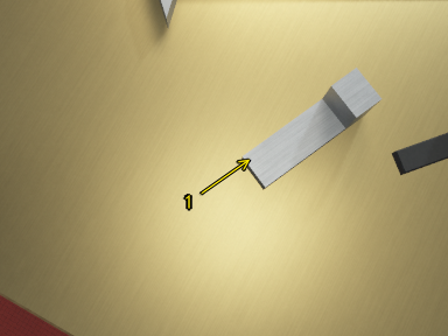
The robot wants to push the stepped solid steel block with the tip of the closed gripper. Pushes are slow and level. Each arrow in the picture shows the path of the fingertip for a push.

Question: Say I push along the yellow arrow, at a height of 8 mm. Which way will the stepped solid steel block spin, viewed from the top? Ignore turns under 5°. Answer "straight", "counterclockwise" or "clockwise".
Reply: straight
